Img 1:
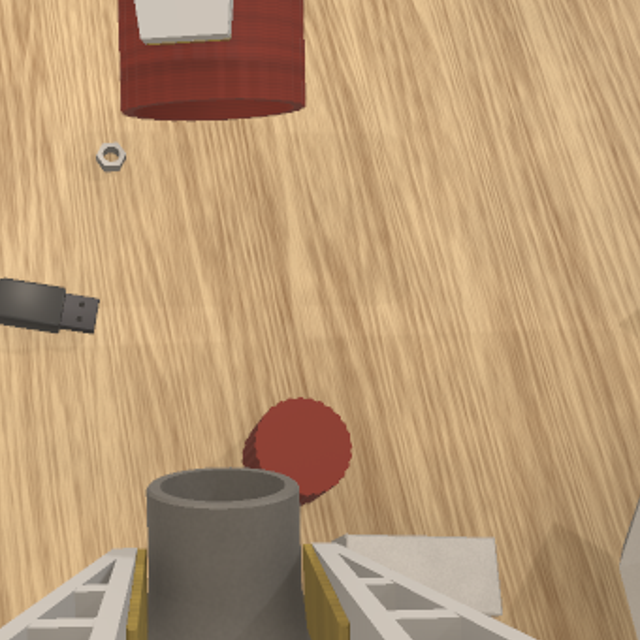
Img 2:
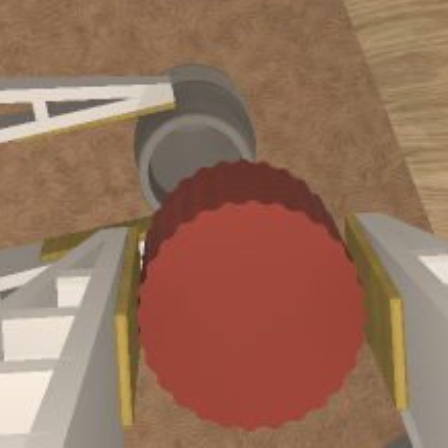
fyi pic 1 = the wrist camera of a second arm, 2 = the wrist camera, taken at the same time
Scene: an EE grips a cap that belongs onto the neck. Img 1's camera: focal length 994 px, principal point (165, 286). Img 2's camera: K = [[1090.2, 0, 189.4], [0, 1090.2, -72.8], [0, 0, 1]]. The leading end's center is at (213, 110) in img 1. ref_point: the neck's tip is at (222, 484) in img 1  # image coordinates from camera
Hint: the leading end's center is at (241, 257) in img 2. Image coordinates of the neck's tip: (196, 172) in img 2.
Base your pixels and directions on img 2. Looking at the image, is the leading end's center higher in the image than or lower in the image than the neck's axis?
Higher
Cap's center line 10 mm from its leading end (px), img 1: (211, 51)
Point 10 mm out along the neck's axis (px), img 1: (220, 425)
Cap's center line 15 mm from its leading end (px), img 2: (247, 289)
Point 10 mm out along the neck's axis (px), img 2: (196, 183)
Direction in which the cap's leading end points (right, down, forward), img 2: [0.00, -0.01, 1.00]
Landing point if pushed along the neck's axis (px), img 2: (226, 167)
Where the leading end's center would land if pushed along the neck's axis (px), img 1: (222, 475)
